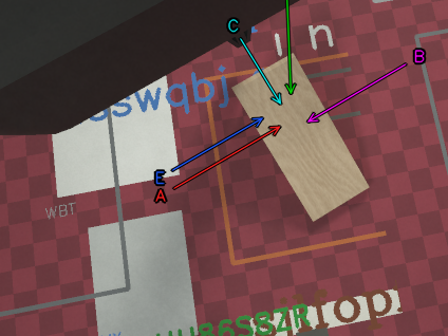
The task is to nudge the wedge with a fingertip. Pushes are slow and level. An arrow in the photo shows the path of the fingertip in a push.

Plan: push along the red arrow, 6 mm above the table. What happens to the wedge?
It slides, and turns clockwise by about 10° (seen from above).
